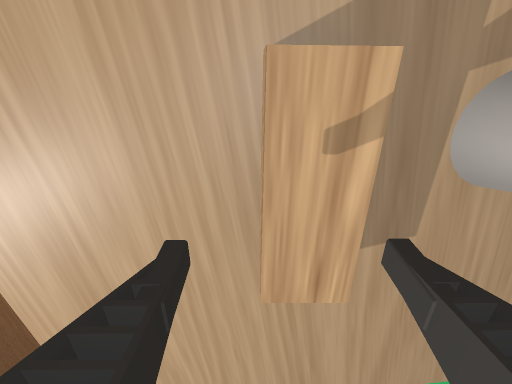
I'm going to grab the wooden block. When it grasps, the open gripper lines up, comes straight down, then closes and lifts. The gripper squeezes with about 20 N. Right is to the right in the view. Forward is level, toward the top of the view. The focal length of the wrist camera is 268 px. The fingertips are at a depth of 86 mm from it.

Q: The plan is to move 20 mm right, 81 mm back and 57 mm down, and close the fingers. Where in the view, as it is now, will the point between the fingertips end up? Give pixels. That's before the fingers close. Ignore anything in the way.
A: (302, 297)

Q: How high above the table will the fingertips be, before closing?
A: 27 mm

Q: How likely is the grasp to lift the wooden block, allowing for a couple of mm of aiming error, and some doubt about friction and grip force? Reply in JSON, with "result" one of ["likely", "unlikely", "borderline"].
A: {"result": "unlikely"}

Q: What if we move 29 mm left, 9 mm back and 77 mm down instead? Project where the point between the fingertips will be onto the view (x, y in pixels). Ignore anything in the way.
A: (222, 181)

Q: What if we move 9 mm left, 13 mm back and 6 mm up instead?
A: (259, 297)

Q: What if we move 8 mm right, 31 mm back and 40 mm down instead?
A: (291, 251)
